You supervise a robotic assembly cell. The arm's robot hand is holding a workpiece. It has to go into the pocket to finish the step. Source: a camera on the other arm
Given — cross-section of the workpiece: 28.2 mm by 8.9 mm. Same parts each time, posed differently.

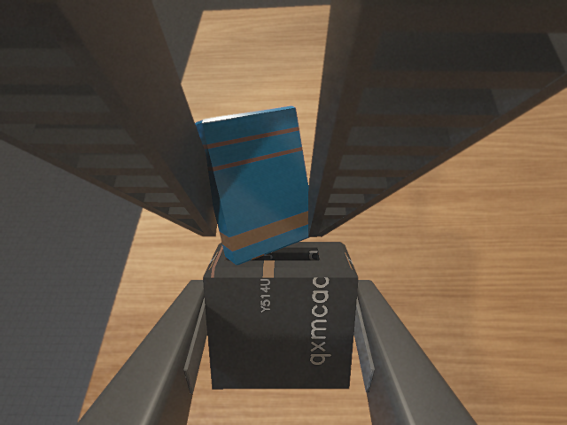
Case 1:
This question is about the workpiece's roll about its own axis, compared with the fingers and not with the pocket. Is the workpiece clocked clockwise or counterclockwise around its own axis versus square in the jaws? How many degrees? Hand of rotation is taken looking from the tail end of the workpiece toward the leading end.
counterclockwise, 29.9°

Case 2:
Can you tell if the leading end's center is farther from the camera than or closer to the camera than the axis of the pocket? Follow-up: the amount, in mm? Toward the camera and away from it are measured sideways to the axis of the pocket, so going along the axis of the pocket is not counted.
0 mm

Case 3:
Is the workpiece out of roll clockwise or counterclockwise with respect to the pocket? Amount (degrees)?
counterclockwise, 30.2°

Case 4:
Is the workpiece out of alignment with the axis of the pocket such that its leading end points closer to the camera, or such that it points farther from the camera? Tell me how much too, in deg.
closer, 3.4°

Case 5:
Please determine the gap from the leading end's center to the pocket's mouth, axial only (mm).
2 mm

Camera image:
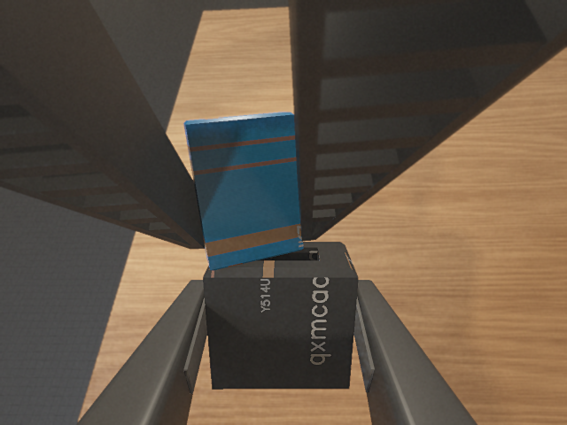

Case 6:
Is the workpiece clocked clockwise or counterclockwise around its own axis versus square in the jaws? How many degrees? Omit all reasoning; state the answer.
counterclockwise, 19.7°

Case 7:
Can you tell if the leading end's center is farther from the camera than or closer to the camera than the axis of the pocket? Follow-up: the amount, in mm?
closer, 3 mm

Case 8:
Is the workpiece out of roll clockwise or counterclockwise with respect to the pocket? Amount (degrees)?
counterclockwise, 19.7°

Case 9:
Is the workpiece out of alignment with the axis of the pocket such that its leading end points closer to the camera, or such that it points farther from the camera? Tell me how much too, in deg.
closer, 0.4°

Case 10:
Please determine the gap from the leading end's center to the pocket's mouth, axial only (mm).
1 mm

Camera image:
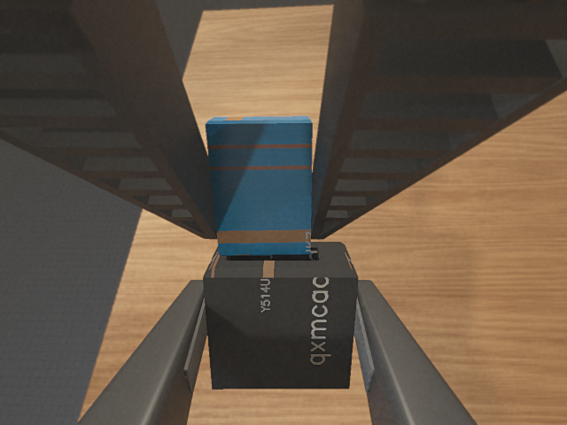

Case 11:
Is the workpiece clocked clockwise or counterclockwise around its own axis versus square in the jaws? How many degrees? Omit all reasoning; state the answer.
0.0°

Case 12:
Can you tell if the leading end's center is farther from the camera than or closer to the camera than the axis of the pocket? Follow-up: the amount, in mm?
farther, 2 mm

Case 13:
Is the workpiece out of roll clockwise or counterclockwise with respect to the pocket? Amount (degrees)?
0.0°

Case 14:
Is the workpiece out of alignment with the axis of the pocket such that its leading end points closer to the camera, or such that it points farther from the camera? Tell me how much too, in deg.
farther, 4.9°

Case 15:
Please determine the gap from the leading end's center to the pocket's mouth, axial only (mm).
1 mm

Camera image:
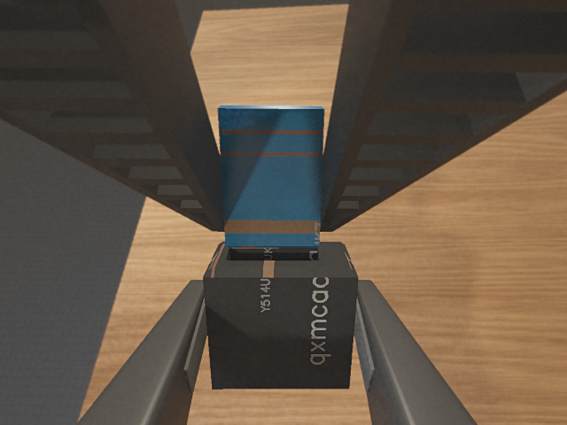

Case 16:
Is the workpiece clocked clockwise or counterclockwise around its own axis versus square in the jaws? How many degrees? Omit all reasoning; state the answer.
0.0°

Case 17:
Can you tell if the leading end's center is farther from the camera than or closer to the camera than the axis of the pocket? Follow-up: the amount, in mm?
0 mm

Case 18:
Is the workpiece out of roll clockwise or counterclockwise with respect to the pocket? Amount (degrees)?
0.0°

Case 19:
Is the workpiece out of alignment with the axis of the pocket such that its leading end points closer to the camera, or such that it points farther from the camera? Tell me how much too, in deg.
0.0°

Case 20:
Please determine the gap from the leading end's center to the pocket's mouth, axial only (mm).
4 mm

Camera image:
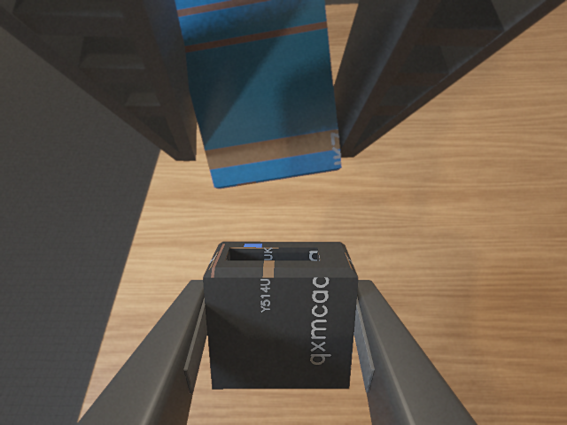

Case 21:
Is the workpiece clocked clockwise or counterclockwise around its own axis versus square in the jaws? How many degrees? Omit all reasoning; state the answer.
clockwise, 7.2°

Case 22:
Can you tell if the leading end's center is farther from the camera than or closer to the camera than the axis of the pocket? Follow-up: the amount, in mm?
closer, 20 mm

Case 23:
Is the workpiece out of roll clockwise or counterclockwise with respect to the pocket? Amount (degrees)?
counterclockwise, 0.1°

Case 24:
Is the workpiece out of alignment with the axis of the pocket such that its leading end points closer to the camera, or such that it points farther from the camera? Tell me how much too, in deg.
farther, 3.7°

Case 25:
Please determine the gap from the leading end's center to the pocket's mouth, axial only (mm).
30 mm

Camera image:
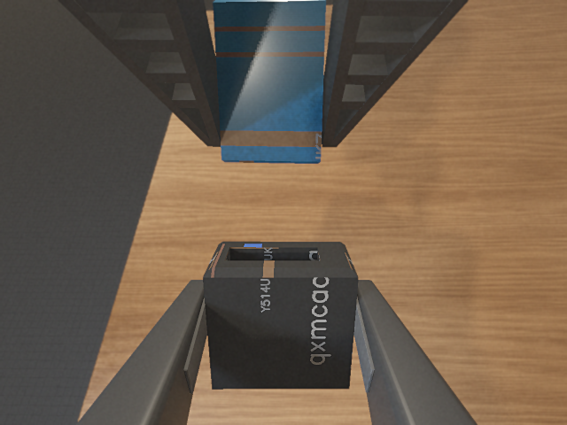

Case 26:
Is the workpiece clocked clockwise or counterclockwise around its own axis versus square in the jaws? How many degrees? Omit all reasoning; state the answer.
clockwise, 4.6°

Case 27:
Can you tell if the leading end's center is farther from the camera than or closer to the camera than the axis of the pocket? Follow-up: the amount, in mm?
farther, 2 mm

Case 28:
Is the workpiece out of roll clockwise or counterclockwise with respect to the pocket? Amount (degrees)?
clockwise, 4.6°

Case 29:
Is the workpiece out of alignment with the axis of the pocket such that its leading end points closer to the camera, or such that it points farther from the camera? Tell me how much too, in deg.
closer, 0.6°

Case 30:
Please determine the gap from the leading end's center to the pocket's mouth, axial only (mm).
29 mm

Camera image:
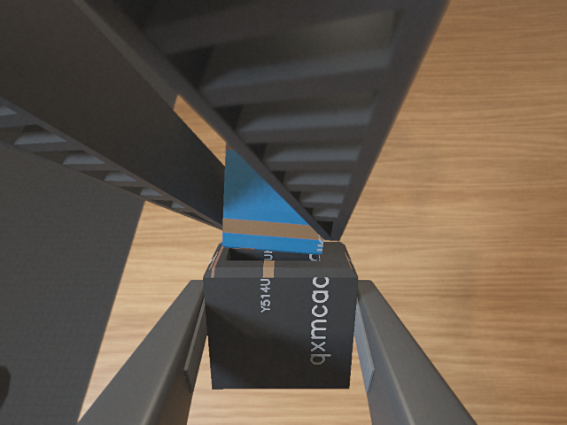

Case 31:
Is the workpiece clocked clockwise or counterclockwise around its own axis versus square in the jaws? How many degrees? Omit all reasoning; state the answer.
counterclockwise, 25.6°

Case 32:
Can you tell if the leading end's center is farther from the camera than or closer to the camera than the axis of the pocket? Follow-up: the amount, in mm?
closer, 6 mm

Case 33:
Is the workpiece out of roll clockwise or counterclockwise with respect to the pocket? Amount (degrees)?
counterclockwise, 0.5°

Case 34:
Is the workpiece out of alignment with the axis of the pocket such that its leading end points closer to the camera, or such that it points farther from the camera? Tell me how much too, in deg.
closer, 0.2°

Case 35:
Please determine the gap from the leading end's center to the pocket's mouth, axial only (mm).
5 mm

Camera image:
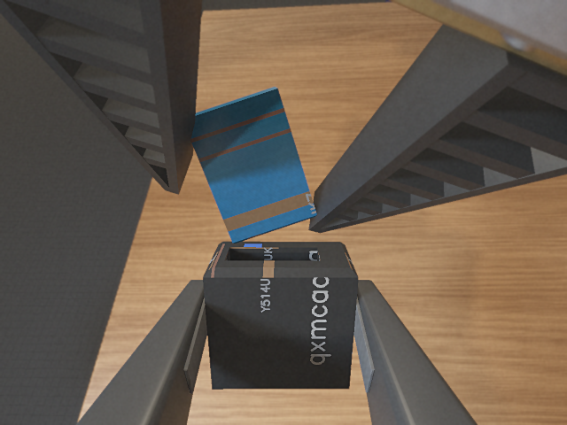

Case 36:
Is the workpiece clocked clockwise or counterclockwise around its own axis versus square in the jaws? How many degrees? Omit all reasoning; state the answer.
clockwise, 0.8°

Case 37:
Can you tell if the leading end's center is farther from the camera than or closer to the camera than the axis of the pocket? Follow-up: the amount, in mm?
farther, 7 mm

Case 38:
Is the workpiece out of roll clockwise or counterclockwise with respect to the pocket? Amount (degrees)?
counterclockwise, 4.8°

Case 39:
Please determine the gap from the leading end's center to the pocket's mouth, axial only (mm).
7 mm
